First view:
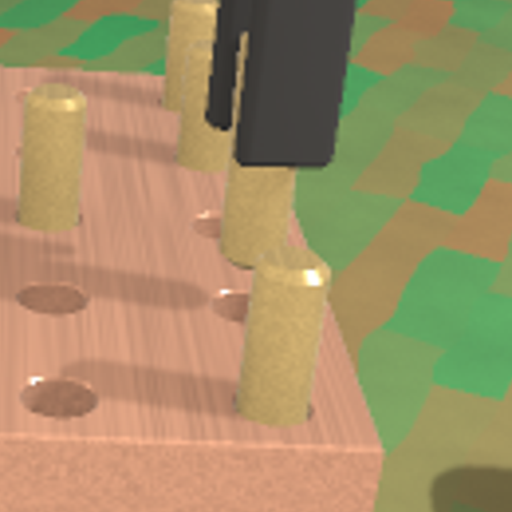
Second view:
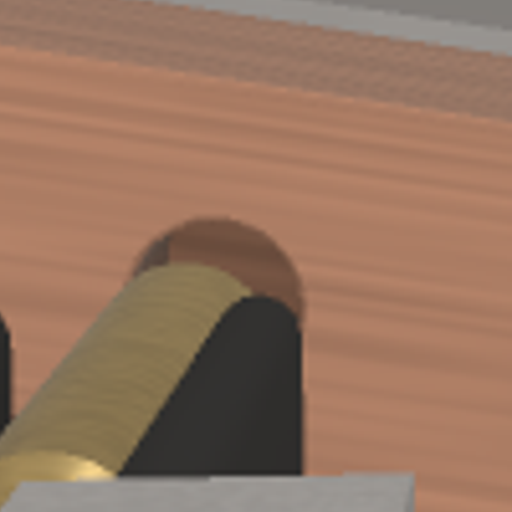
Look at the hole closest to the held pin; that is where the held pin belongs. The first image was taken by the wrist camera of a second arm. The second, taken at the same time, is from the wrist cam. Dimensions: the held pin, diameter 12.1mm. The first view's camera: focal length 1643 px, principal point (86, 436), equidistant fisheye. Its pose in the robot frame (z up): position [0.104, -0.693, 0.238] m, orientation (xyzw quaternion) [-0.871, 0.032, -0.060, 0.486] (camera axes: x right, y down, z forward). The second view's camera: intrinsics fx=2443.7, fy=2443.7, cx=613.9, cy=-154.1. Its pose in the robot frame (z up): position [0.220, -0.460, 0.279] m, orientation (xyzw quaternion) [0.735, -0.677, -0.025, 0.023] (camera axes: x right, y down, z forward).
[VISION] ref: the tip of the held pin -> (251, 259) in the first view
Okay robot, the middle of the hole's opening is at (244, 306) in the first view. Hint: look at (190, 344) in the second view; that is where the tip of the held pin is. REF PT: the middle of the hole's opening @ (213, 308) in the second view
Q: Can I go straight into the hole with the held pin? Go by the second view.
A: Yes. It's lined up and straight, so slide it straight in.
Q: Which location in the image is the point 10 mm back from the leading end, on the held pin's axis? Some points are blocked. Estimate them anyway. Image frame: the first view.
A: (257, 208)
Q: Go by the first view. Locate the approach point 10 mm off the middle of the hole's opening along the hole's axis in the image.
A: (251, 256)
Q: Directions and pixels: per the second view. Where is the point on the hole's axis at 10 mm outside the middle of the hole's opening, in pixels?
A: (188, 346)
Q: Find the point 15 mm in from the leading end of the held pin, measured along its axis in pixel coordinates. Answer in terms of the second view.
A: (146, 412)
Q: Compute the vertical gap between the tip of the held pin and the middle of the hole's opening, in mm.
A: 9.4 mm
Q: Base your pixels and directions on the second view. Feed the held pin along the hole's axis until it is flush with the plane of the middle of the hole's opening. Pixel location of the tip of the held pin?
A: (213, 308)
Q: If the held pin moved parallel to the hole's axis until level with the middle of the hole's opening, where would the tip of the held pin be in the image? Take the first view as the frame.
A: (245, 306)
